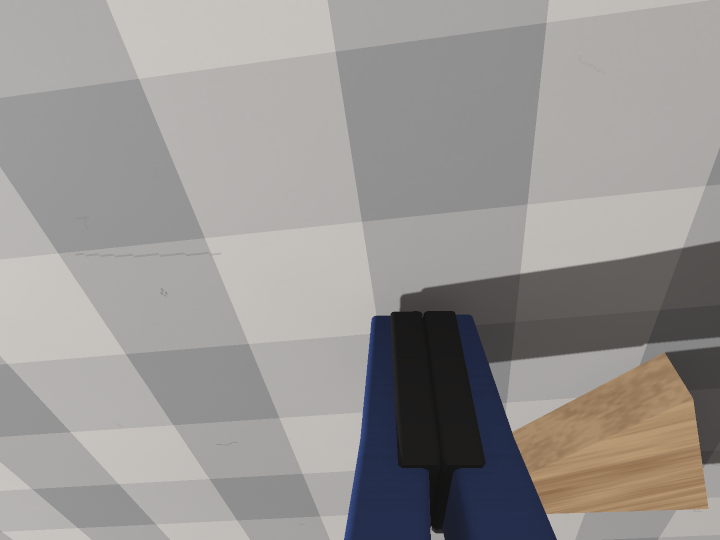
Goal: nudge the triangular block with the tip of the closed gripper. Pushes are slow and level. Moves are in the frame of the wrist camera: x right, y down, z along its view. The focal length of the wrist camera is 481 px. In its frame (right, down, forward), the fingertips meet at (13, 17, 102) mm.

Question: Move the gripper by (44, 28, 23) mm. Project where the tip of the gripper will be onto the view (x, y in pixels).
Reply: (579, 445)

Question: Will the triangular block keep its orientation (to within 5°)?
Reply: Yes

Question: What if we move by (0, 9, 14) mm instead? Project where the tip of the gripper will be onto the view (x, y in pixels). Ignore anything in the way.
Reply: (412, 380)

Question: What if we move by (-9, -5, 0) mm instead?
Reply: (376, 328)

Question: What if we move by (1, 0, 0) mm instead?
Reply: (424, 351)
